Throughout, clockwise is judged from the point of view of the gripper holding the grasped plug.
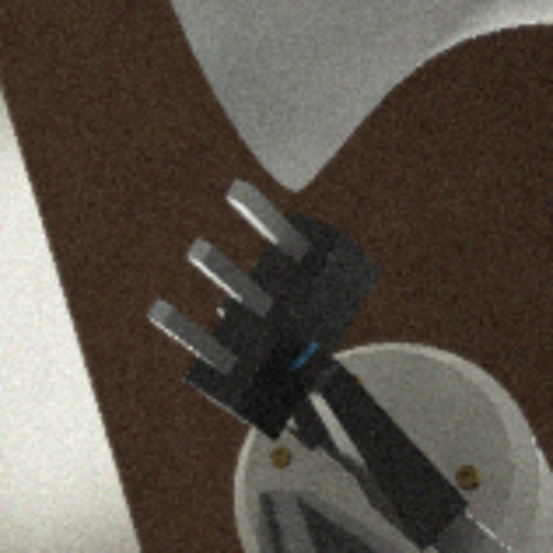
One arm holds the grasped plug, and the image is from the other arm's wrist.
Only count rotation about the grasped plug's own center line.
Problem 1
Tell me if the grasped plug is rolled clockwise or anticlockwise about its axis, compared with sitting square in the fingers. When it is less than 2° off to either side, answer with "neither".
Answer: Clockwise
